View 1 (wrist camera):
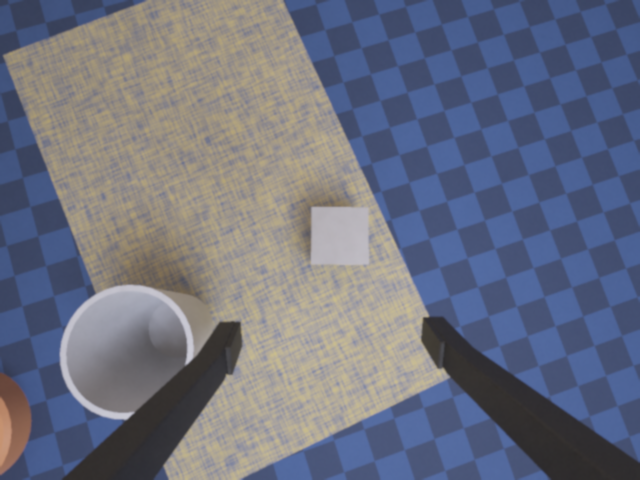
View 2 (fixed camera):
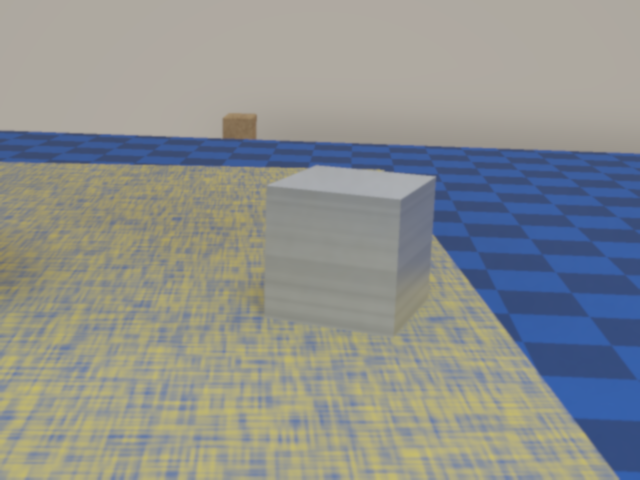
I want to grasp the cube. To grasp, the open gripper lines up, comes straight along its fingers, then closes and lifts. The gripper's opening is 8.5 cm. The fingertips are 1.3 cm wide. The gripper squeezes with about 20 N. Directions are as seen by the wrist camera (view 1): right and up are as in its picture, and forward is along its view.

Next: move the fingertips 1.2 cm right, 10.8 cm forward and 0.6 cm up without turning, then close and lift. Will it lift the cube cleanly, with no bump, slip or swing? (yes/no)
no

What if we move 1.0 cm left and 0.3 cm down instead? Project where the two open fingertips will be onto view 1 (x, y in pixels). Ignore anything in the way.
(221, 339) and (401, 334)

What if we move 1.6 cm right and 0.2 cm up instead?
(275, 328) and (454, 323)

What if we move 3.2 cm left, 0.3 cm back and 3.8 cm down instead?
(171, 418) and (355, 412)

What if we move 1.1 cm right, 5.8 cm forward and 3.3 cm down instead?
(280, 359) and (410, 355)
